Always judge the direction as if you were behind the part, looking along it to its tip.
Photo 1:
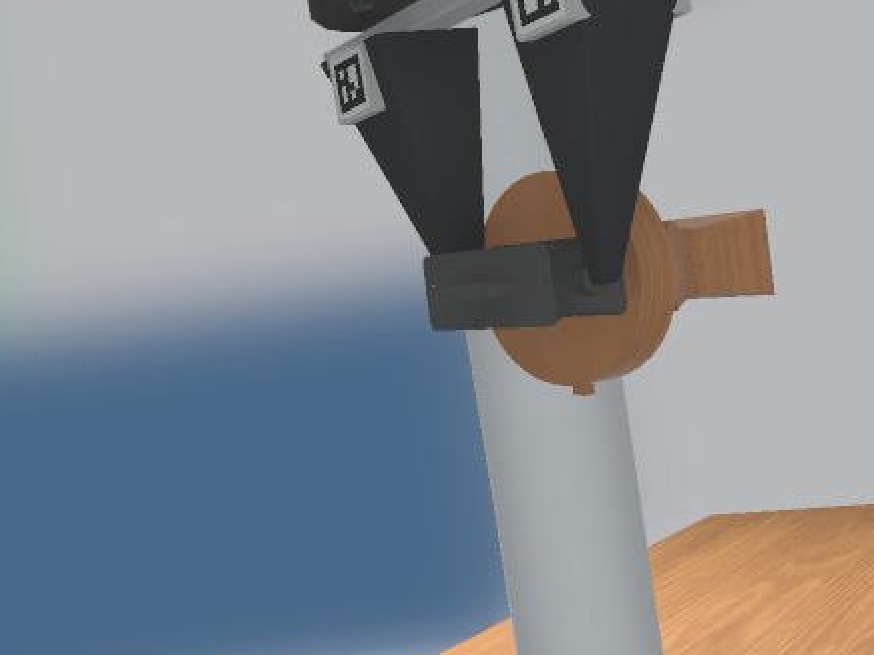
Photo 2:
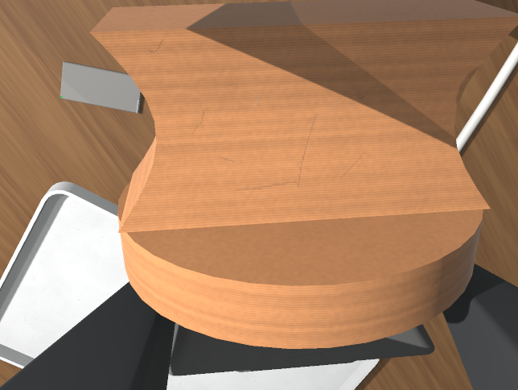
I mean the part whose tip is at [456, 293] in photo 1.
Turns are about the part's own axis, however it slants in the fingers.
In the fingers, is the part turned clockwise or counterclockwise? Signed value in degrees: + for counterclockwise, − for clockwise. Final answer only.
5

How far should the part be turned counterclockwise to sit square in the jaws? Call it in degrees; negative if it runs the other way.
-5
